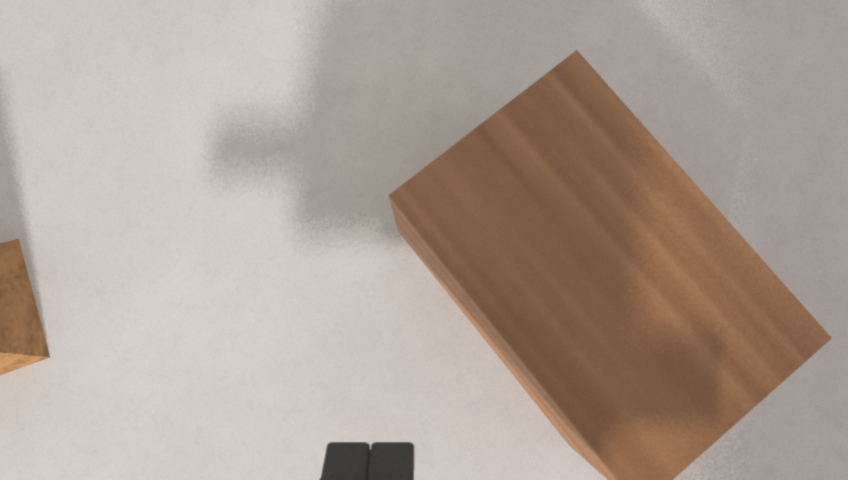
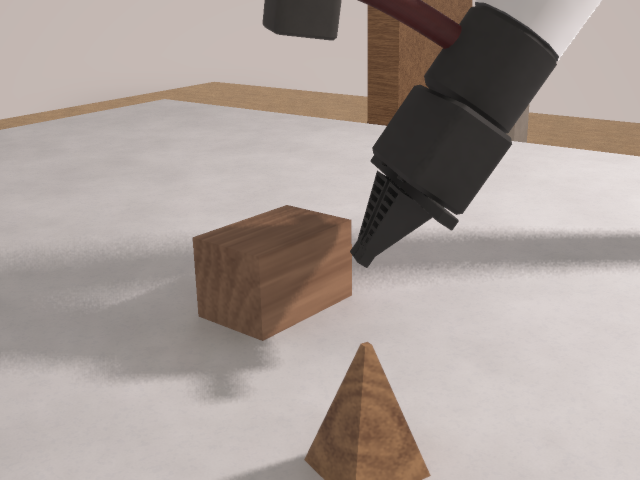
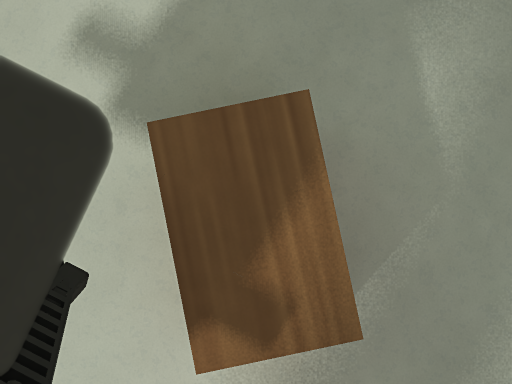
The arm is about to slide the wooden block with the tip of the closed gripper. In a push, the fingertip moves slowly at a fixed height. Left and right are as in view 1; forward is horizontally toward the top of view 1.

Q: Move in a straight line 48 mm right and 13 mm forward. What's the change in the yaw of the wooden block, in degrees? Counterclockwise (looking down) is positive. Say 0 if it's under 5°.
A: 20
